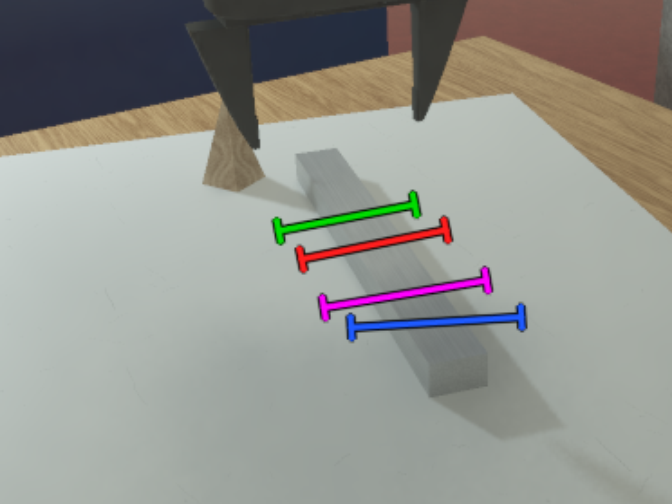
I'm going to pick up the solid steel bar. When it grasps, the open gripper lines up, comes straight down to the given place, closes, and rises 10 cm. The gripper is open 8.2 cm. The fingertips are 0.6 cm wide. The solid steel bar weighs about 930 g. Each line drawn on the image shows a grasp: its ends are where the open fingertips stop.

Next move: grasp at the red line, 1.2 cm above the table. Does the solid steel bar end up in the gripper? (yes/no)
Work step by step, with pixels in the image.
Open fingertips: [301, 259] and [446, 230]
Way in: clear.
The fingers overlap it by 0.5 cm from their tips.
Width at the pads: 2.7 cm
Once gripped, the pads press on it head-on.
Weight: about 930 g
Center of mass: [374, 249], 0.1 cm horizontally from the middle of where it's gripped
The pads can hold that.
Answer: yes
